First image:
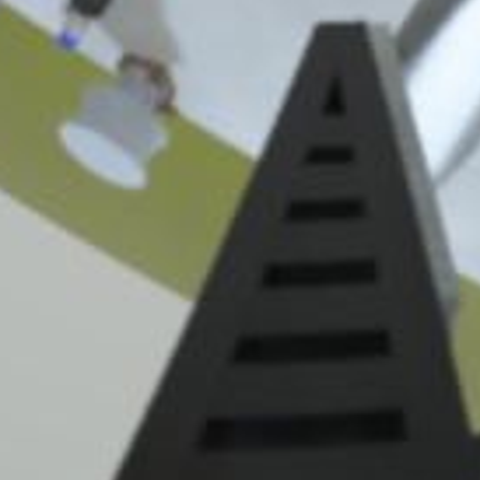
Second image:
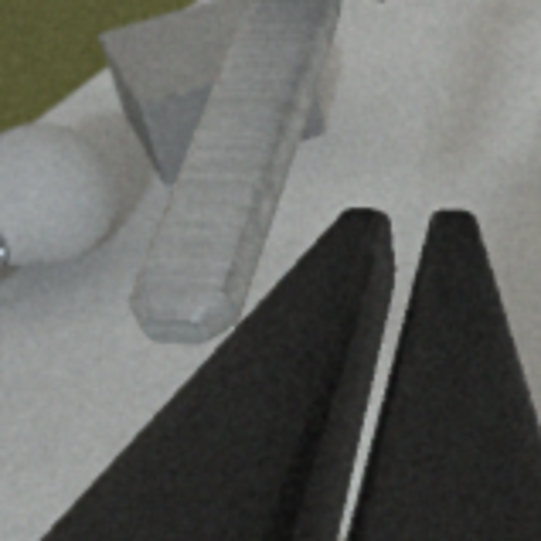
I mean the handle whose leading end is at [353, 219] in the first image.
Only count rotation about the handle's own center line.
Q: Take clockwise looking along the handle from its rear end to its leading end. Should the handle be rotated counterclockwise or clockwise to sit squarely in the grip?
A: Counterclockwise
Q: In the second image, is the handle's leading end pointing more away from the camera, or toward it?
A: Toward
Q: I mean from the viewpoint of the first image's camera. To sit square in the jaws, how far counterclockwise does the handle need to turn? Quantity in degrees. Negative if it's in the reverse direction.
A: 24
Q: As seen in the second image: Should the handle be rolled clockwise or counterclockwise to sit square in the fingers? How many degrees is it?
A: Clockwise, 24°
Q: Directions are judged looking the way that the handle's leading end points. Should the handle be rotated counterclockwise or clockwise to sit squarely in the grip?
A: Counterclockwise
